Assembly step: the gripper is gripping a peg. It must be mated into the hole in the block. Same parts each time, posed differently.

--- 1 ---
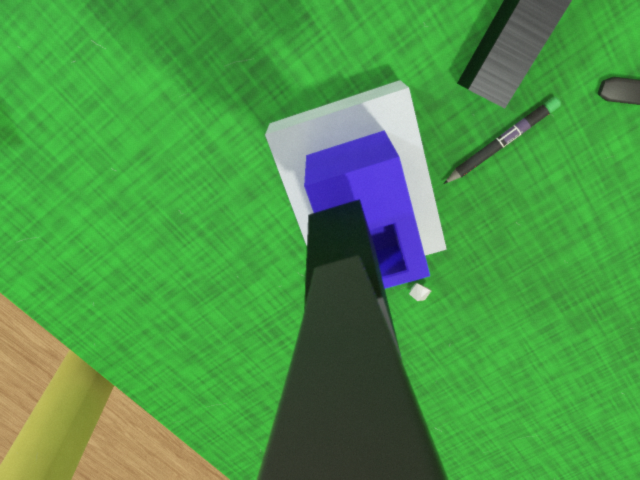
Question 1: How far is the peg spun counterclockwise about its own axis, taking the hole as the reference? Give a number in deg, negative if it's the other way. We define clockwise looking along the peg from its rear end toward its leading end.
0

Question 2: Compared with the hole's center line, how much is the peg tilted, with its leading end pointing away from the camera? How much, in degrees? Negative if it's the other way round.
0
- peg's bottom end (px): [341, 230]
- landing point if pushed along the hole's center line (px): [340, 216]

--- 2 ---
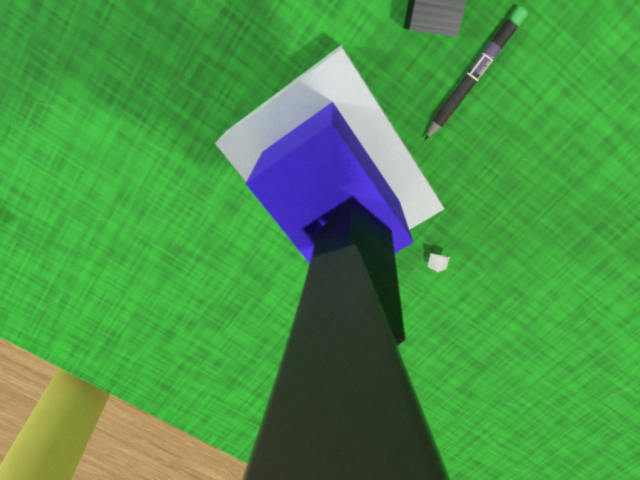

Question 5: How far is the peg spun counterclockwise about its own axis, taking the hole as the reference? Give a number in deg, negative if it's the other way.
+14

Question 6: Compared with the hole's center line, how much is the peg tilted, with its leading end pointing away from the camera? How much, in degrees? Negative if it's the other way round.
0
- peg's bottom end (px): [353, 231]
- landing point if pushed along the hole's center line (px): [353, 230]

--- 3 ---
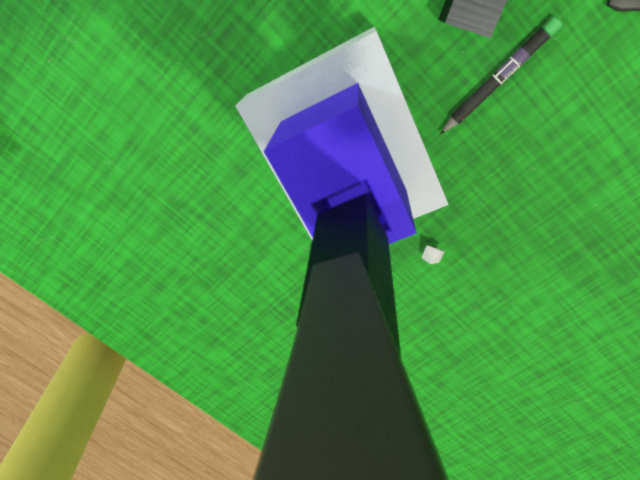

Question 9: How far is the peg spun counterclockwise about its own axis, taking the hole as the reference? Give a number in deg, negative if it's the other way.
0

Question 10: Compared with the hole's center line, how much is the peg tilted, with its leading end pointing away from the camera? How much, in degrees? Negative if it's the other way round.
0
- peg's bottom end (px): [352, 225]
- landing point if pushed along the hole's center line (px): [353, 216]

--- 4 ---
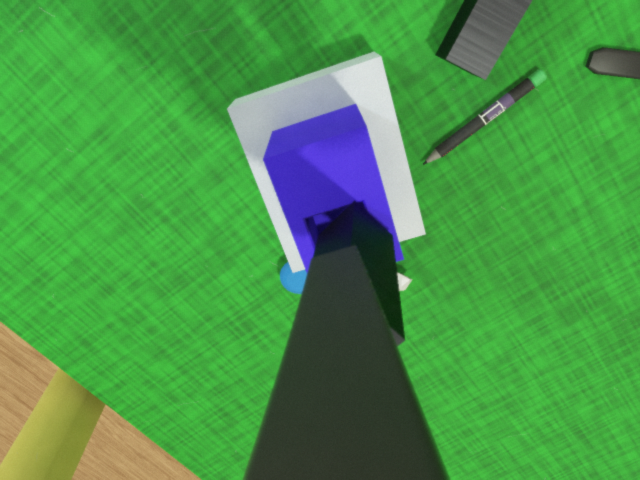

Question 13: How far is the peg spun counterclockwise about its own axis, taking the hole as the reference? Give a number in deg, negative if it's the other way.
+30

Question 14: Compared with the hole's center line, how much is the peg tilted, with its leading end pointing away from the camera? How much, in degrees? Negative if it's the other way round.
+3
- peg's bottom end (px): [355, 235]
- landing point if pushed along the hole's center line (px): [354, 233]

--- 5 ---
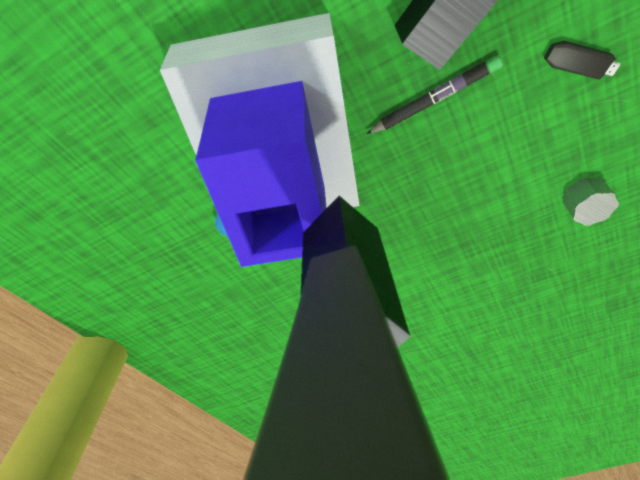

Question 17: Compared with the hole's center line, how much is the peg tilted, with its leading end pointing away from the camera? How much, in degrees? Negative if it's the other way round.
+18
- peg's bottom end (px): [340, 230]
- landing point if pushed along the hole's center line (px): [339, 218]

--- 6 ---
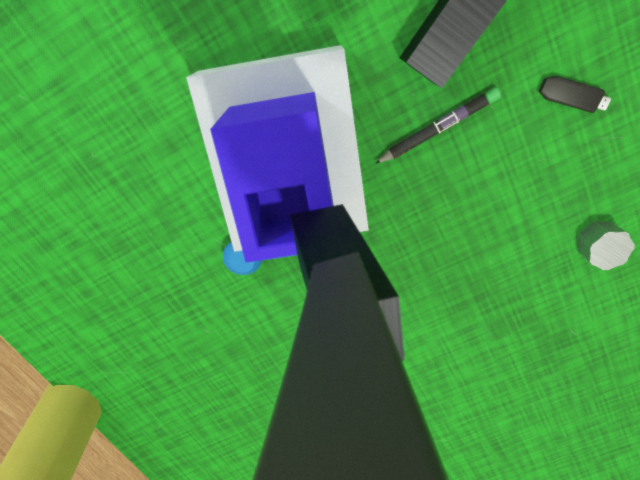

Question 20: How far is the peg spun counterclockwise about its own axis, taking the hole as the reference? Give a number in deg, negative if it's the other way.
-1

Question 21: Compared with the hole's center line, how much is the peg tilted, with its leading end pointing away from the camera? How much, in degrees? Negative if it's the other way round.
+2
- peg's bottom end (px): [320, 233]
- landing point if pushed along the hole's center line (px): [320, 224]

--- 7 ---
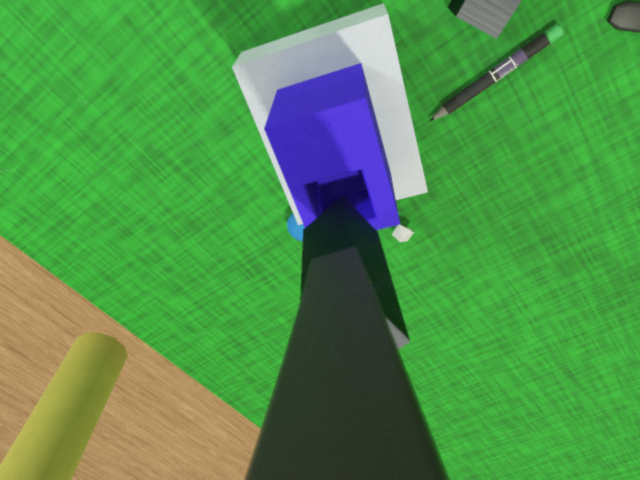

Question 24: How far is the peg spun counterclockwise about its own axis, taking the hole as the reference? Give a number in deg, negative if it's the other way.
+25

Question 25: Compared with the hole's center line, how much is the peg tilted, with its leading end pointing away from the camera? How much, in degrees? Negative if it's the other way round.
+10
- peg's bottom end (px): [340, 230]
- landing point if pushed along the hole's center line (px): [340, 208]

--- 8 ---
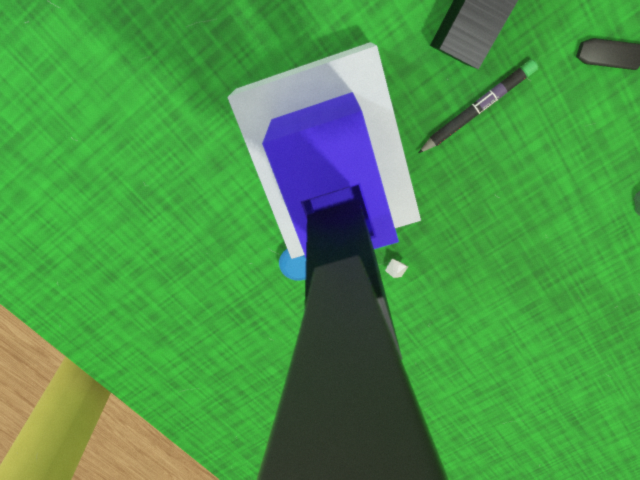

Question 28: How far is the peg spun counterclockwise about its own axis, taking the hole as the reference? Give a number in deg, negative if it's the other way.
0

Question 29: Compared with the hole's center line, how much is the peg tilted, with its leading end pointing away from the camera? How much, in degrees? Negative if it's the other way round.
0
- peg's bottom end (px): [340, 230]
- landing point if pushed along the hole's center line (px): [339, 219]
